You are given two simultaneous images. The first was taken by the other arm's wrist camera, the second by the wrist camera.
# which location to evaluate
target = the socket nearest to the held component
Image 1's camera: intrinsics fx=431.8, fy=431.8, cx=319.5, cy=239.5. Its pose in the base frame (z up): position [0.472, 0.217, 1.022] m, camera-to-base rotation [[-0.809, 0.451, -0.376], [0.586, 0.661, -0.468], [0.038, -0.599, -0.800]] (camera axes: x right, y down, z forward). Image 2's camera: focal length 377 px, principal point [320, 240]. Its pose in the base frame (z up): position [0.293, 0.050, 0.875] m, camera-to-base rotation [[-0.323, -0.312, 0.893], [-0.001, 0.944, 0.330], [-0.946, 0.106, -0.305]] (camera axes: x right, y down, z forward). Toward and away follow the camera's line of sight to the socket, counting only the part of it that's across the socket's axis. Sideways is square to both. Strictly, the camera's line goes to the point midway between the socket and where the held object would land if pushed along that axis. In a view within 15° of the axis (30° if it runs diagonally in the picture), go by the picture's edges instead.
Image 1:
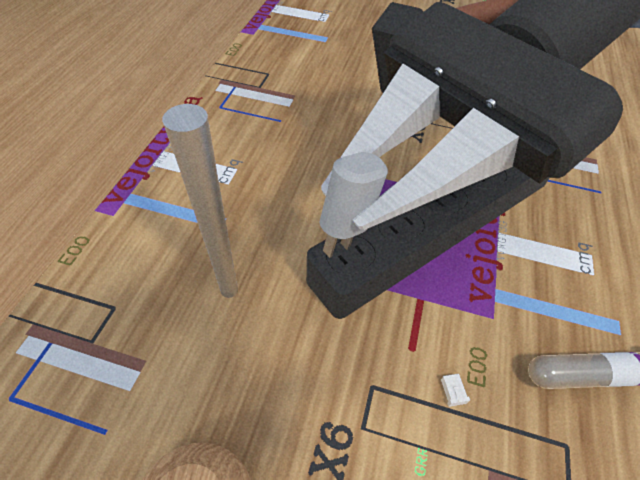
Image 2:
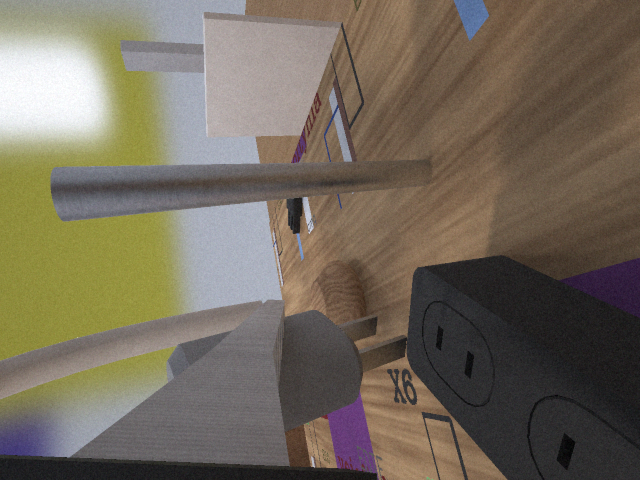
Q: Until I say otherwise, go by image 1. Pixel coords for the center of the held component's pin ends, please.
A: [336, 250]
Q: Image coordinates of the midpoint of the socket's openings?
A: [351, 254]
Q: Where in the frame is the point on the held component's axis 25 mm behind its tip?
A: [345, 217]
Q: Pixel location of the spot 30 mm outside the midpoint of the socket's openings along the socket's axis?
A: [356, 223]
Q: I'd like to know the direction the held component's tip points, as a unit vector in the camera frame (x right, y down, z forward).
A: [-0.18, 0.71, 0.68]
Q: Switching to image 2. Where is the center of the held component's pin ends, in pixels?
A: [389, 334]
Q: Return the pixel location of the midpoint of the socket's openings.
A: [453, 350]
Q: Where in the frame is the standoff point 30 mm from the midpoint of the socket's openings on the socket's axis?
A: [353, 374]
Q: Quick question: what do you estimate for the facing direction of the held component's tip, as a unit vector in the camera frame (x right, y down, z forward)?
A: [0.86, -0.13, 0.50]
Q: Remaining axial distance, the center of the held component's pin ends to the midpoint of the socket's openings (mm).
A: 13 mm
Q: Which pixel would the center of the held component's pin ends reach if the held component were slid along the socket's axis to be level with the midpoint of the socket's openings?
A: [428, 326]
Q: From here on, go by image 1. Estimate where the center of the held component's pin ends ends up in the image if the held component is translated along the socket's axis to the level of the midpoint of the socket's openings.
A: [334, 263]
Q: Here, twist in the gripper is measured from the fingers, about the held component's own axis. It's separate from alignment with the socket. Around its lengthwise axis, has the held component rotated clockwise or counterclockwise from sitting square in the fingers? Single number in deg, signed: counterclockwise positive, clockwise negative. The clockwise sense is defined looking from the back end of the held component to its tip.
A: 0
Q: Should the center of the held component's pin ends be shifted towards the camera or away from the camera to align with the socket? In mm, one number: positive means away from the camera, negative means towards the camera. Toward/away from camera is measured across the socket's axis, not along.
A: 8
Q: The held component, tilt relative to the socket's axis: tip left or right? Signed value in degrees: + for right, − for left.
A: -7
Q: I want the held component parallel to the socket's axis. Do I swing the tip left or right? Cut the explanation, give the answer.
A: Right
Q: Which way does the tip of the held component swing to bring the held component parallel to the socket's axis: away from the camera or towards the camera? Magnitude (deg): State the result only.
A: 10 degrees away
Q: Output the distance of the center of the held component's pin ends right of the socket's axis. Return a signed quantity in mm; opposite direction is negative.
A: -9
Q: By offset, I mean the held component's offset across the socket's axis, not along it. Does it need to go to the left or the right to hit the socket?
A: right
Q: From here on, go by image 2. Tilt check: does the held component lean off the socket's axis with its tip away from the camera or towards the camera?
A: Away
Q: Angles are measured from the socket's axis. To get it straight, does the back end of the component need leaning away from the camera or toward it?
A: Away from the camera
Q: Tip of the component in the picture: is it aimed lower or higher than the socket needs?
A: higher
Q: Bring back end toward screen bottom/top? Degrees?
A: Toward screen top, 6°
